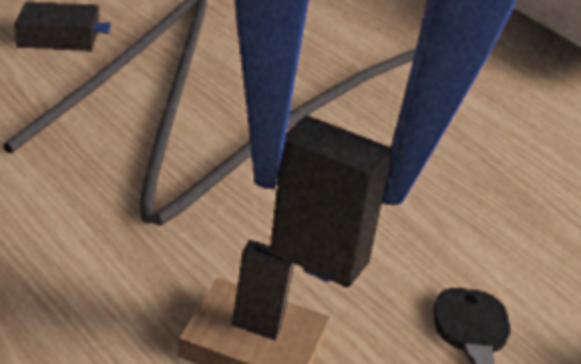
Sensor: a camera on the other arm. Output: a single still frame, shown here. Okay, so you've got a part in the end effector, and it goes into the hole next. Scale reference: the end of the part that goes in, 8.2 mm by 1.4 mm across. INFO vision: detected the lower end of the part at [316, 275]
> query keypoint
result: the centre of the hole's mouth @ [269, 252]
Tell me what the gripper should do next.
Swing the part's rear end 2° right, pivoting on its tip. Twist it 11° counterclockwise, as seen from its rear end. Shift the part 11.5 mm left and 4.9 mm away from the camera. Then push it straight in.

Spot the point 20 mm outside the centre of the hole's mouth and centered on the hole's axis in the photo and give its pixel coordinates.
[280, 182]

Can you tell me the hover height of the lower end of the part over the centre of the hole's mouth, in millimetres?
0.3 mm

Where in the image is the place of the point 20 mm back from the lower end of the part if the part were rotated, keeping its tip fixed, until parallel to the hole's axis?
[331, 205]

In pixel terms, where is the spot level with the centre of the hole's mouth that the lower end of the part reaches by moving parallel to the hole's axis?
[316, 276]
